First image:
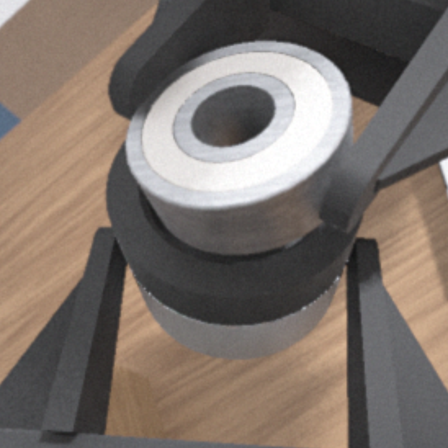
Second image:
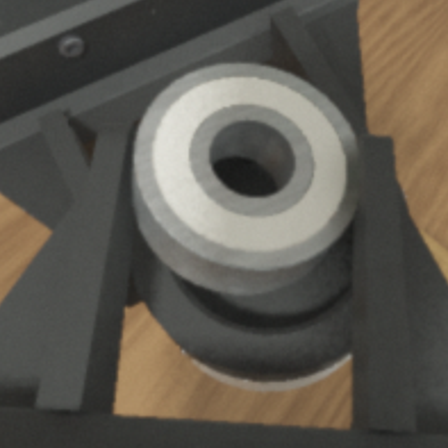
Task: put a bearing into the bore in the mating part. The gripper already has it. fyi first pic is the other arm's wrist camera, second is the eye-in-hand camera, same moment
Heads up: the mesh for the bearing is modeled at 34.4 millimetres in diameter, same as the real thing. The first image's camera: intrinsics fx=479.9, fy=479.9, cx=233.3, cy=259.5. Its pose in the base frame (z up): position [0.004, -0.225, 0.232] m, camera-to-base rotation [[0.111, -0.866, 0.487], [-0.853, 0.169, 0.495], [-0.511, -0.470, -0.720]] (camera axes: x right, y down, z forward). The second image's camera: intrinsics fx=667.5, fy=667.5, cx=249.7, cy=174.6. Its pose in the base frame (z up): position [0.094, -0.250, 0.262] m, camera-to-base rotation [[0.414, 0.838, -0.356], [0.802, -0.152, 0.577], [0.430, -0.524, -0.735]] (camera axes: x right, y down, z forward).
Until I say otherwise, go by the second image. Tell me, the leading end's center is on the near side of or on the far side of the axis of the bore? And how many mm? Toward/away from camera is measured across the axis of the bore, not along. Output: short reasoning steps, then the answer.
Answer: The second image: leading end at (239, 191), bore at (268, 226)
The first image: leading end at (249, 168), bore at (235, 179)
Let g be the gap along the axis, d the offset away from the second image's camera, and s the offset to the right in the second image
s ≈ -4.6 mm
In the second image it looks 5.7 mm out along the axis: 0.31 g + 0.95 d + 0.06 s = 5.7
In the first image it looks 1.8 mm out along the axis: 0.63 g - 0.68 d + 0.38 s = 1.8
Solving: g = 9.2 mm, d = 3.3 mm
Answer: 3.3 mm to the far side
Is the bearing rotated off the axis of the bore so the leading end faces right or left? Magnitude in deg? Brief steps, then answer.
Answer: Leading end at (239, 191)
10 mm back along its center line: (250, 163)
If it were straight, that would be at (236, 167)
The difference has a component of 14.2 px right
At about 6.7 px/mm, that's 14.2 / 6.7 = 2.1 mm
Its back end leans asin(2.1 / 10) = 12° that way, so its leading end points left
Answer: 12 degrees left
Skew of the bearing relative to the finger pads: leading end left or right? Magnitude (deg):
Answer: 12 degrees left
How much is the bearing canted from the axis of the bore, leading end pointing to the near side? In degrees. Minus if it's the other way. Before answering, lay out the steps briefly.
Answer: Leading end at (239, 191)
10 mm back along its center line: (250, 163)
If it were straight, that would be at (236, 167)
The difference has a component of 4.0 px to the far side
At about 6.16 px/mm, that's 4.0 / 6.16 = 0.6 mm
Its back end leans asin(0.6 / 10) = 3° that way, so its leading end points to the near side
Answer: +3
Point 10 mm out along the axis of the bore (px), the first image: (234, 142)
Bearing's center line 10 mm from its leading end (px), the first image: (235, 123)
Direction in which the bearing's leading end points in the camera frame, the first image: [0.24, 0.51, 0.82]
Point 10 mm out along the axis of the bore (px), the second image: (268, 207)
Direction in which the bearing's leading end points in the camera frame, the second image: [-0.19, 0.44, 0.88]
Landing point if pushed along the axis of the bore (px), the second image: (241, 210)
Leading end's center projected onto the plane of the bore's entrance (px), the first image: (249, 200)
